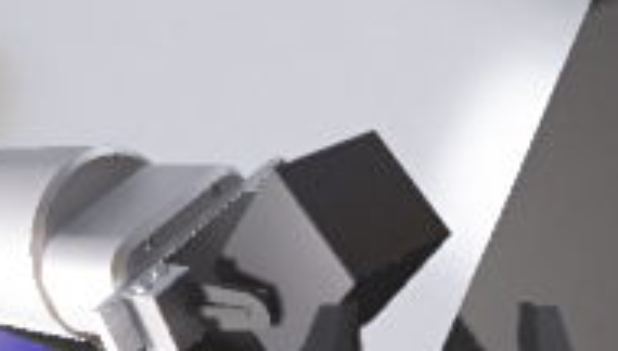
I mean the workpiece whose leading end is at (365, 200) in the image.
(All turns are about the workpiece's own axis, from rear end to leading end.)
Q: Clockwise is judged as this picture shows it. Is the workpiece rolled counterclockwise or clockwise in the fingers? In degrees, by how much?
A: clockwise, 15 deg
